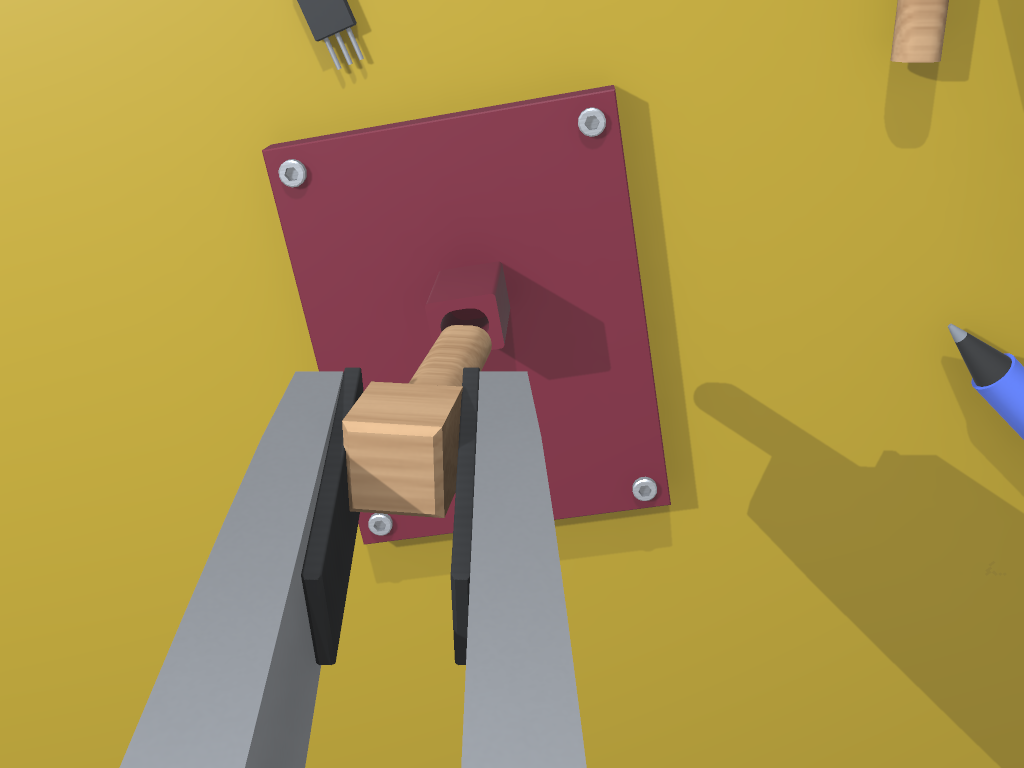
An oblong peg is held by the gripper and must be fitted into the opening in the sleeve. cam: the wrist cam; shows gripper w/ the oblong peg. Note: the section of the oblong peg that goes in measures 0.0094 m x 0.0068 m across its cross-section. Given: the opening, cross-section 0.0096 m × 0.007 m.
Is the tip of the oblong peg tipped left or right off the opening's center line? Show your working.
Tip at [465, 343]
50 mm back along its center line: [393, 470]
If it were straight, that would be at [431, 474]
The difference has a component of 37.0 px left
At about 7.72 px/mm, that's 37.0 / 7.72 = 4.8 mm
Its back end leans asin(4.8 / 50) = 6° that way, so its tip points right
Answer: Right
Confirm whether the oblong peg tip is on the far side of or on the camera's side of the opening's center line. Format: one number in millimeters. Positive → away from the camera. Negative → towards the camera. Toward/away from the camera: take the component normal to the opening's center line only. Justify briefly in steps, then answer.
Tip at [465, 343], opening at [464, 326]
Gap along the axis ≈ 22.6 mm
Pushed straight in, it lands at [475, 304]
Its miss has a component of 24.0 px towards the camera
Scale that way ≈ 4.89 px/mm
Offset = 24.0 / 4.89 = 4.9 mm
Answer: -4.9
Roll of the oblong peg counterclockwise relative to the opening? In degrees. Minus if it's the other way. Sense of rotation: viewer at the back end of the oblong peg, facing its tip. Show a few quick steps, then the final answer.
Across its tip, its midline runs from [439, 342] to [491, 345]
Matched to the opening, that would run from [439, 346] to [491, 340]
So it's rolled about 10° clockwise
Answer: -10
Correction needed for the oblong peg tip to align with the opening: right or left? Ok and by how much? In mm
Left, 0.9 mm
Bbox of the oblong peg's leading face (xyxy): [439, 325, 491, 362]
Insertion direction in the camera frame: [0.05, -0.38, 0.92]
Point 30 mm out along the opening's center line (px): [449, 383]
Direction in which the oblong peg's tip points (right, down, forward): [0.15, -0.37, 0.92]
